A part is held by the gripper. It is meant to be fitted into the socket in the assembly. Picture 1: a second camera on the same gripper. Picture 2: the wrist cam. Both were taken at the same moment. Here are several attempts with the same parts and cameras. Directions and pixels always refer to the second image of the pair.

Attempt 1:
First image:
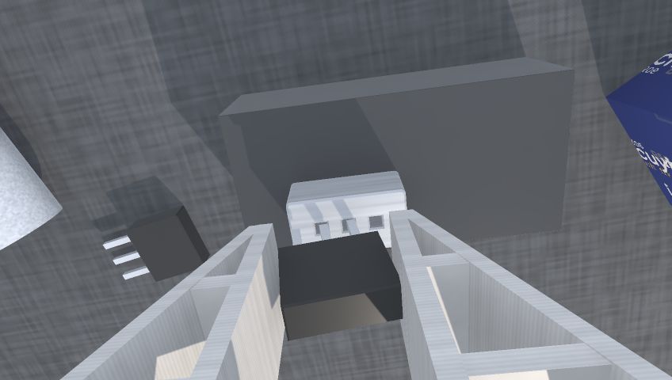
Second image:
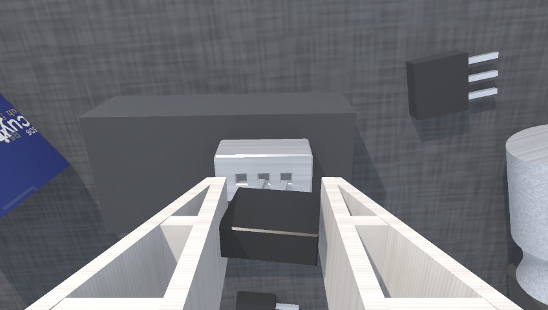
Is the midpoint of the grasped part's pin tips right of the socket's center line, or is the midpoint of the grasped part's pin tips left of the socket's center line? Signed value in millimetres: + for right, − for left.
+4.6
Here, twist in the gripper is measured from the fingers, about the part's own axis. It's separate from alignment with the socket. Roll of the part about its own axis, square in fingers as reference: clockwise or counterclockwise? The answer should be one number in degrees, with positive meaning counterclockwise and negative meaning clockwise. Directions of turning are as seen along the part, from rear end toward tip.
0
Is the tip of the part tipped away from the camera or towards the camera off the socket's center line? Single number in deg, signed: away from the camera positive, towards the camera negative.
+2
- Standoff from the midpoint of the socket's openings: 1.0 mm

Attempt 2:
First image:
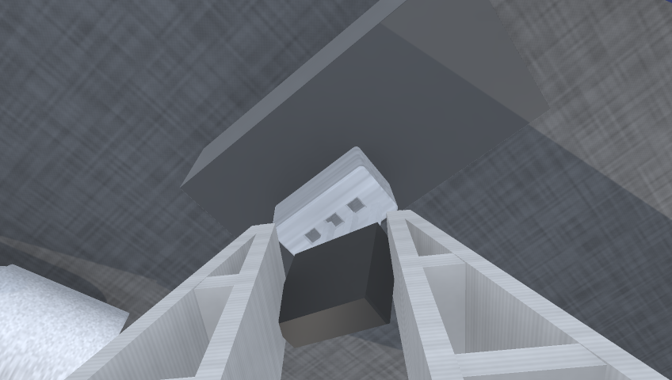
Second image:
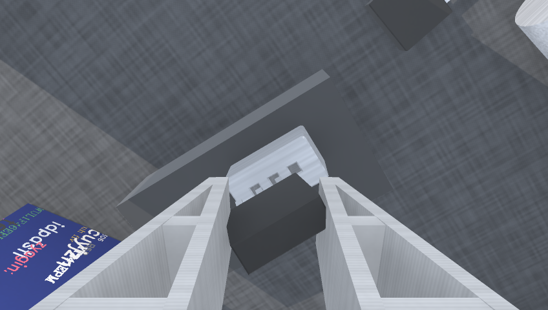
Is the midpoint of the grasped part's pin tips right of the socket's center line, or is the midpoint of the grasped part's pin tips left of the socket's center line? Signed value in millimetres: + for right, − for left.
-3.2
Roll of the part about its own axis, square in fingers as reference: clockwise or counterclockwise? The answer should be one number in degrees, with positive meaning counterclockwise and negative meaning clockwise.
+28
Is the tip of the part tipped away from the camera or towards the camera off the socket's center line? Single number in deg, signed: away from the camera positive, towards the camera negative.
+10
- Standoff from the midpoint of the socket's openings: 2.1 mm

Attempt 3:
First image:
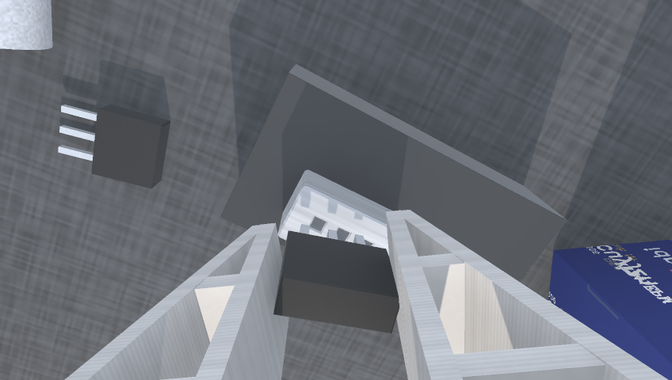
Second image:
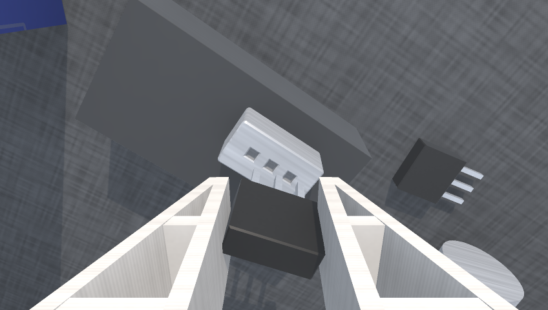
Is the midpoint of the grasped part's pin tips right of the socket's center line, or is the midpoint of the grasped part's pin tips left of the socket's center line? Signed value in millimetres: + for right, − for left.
+1.8
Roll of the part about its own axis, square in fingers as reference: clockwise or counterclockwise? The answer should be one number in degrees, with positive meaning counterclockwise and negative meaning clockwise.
-19
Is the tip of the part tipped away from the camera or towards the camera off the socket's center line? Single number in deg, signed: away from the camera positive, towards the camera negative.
-3
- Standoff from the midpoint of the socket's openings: 2.1 mm

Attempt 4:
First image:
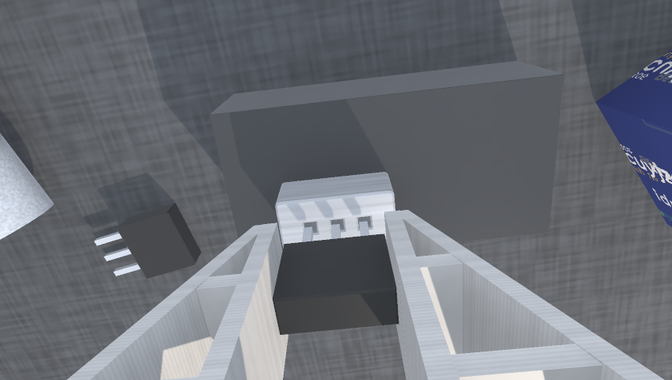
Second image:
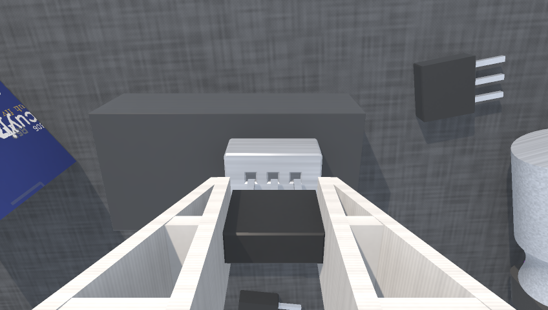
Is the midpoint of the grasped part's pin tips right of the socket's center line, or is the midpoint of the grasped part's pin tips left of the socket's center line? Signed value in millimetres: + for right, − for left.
+0.2
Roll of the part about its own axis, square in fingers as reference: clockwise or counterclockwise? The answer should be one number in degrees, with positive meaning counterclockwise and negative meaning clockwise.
0
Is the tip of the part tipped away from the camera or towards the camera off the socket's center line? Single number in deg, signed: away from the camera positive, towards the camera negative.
0
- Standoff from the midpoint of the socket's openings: 1.4 mm
